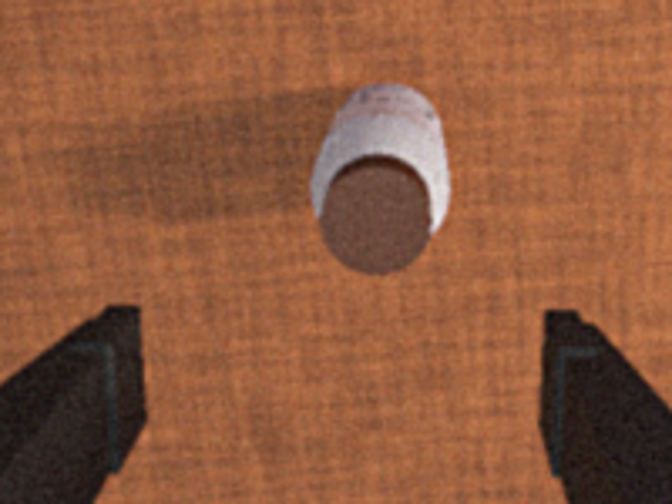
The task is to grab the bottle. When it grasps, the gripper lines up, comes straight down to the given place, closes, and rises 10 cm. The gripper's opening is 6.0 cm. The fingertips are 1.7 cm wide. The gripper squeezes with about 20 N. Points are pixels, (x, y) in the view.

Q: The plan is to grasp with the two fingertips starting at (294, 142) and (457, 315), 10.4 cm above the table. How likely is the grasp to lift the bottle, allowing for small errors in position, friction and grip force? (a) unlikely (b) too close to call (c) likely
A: b
